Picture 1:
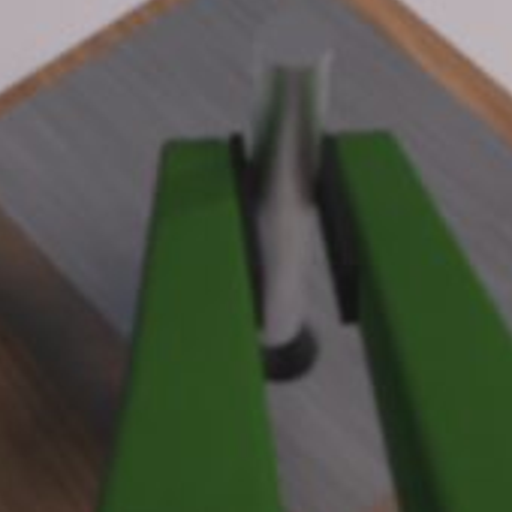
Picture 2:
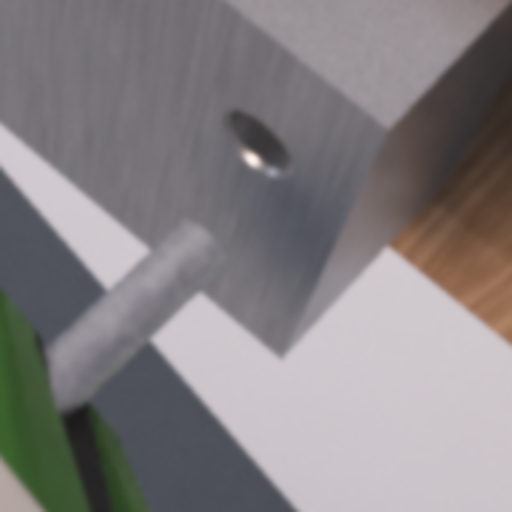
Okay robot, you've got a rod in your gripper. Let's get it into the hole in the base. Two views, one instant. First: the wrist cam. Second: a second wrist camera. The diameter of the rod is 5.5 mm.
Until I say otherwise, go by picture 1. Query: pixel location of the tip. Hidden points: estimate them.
(269, 319)
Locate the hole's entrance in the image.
(277, 346)
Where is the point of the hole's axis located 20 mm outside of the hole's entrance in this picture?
(279, 227)
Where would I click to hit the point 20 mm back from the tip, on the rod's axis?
(281, 186)
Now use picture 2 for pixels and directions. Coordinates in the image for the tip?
(203, 244)
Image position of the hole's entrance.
(257, 144)
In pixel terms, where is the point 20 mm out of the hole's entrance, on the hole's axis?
(108, 298)
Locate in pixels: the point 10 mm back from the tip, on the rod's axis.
(123, 320)
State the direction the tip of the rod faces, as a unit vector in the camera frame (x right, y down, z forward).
[0.71, -0.67, 0.20]
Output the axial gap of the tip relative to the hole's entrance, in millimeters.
11
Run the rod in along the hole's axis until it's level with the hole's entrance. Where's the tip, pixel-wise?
(289, 154)
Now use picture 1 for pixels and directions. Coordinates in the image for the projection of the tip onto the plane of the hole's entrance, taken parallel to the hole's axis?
(269, 384)
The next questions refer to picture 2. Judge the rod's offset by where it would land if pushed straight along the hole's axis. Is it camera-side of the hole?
Yes.
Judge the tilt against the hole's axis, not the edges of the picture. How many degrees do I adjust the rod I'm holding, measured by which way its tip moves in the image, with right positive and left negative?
-2.4°
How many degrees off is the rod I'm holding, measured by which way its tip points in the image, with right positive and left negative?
2.4°
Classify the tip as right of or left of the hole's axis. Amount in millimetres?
3 mm right
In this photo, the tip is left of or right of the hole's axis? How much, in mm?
3 mm right
